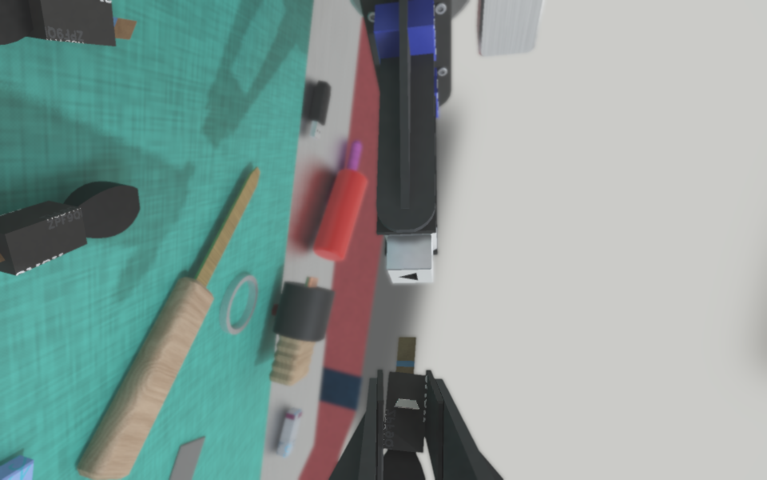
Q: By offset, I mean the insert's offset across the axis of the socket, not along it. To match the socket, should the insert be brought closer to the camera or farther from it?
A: Farther

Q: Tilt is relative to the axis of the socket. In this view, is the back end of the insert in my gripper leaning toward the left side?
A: Yes
